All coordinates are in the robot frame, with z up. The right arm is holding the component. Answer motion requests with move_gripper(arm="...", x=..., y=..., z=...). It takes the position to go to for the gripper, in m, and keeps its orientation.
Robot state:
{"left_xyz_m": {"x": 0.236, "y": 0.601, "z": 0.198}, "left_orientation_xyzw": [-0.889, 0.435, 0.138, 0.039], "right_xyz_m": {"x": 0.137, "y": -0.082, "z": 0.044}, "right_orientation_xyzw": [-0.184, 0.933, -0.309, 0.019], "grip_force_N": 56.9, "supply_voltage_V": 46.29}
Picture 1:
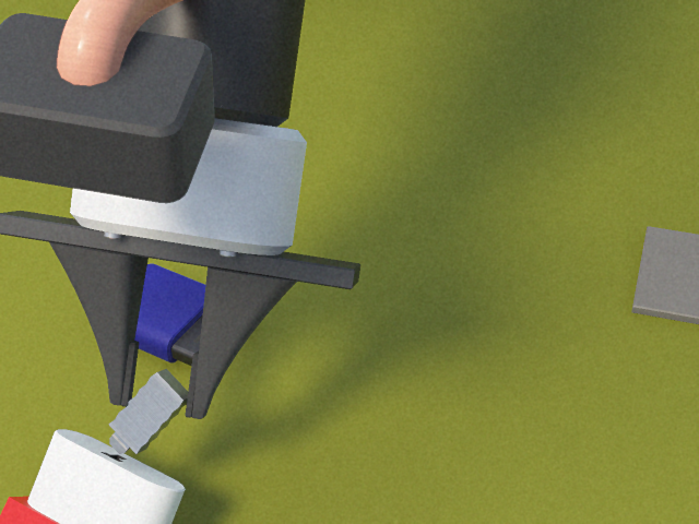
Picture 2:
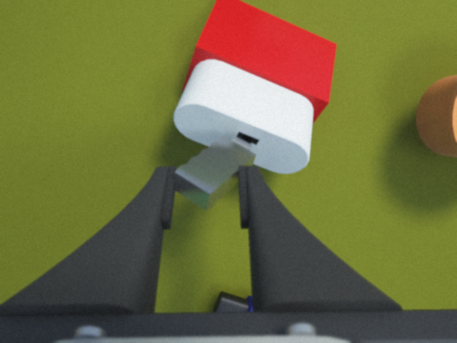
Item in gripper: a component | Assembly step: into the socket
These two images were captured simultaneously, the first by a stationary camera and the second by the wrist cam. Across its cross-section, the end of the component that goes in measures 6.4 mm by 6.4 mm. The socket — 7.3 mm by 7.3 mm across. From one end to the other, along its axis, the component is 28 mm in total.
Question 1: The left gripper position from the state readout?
{"x": 0.236, "y": 0.601, "z": 0.198}

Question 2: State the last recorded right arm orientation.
[-0.184, 0.933, -0.309, 0.019]
